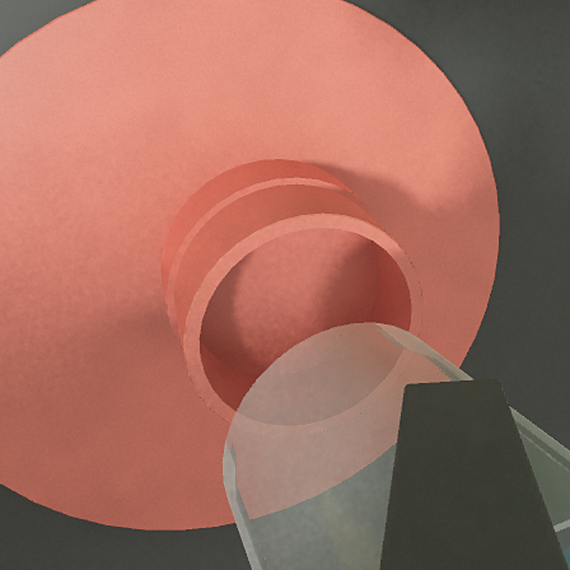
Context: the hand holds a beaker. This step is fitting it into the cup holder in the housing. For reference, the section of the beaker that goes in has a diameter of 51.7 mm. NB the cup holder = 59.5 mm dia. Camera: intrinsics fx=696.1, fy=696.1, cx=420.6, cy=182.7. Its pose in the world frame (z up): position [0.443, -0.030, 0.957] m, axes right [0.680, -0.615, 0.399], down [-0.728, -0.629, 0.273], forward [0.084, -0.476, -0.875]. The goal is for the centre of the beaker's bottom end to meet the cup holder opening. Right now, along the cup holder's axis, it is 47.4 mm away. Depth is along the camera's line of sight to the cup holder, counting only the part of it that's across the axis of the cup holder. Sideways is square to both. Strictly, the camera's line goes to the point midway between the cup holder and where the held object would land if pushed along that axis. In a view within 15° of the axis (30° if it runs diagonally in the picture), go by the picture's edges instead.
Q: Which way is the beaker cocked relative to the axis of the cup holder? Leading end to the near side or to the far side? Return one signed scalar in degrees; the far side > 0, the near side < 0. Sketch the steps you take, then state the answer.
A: Leading end at [345, 437]
20 mm back along its center line: [386, 492]
If it were straight, that would be at [377, 500]
The difference has a component of 1.3 px to the near side
At about 3.99 px/mm, that's 1.3 / 3.99 = 0.3 mm
Its back end leans asin(0.3 / 20) = 1° that way, so its leading end points to the far side
Final answer: 1
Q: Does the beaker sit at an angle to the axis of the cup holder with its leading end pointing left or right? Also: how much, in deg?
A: Left, 6°
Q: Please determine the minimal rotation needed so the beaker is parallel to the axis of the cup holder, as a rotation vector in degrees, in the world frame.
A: [-1, -6, 0]
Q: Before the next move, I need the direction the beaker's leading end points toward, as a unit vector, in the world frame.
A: [-0.10, 0.02, -0.99]
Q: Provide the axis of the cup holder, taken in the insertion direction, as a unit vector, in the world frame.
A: [0.00, 0.00, -1.00]
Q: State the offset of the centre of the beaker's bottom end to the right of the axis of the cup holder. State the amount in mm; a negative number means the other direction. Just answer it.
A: -5.1
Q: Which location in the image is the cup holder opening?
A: [311, 330]
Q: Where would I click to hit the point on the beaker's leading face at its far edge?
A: [389, 516]
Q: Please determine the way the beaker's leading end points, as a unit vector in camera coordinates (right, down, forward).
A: [-0.48, -0.21, 0.85]
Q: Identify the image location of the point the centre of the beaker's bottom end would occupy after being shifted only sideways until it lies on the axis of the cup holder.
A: [369, 430]
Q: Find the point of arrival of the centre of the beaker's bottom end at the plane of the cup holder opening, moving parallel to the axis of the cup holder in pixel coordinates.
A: [292, 334]
